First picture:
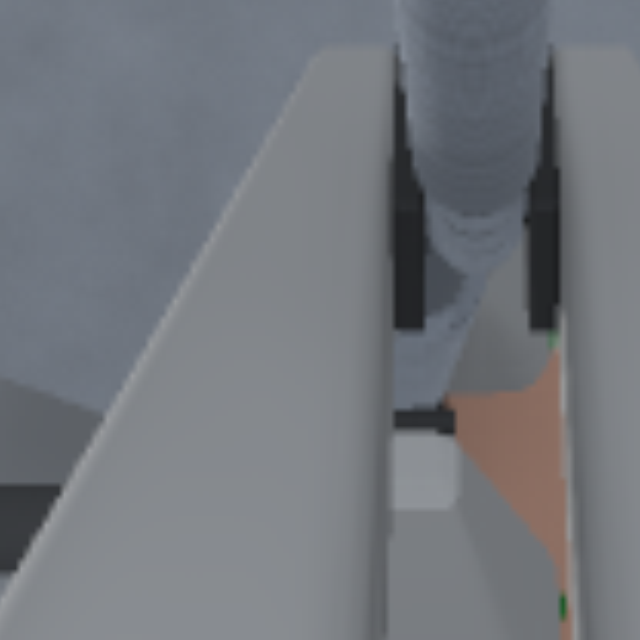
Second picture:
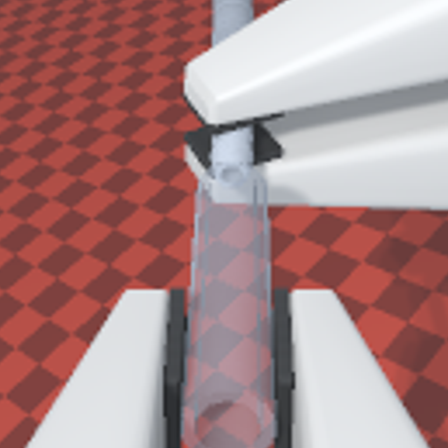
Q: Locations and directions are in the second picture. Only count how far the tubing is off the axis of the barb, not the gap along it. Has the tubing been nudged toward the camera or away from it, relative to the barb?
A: Toward it
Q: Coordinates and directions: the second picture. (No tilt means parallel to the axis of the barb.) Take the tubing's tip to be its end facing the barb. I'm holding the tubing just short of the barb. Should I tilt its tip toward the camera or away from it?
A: Toward the camera.
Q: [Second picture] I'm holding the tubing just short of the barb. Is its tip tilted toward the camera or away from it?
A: Away from the camera.
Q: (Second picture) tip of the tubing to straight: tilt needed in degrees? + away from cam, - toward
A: -5°
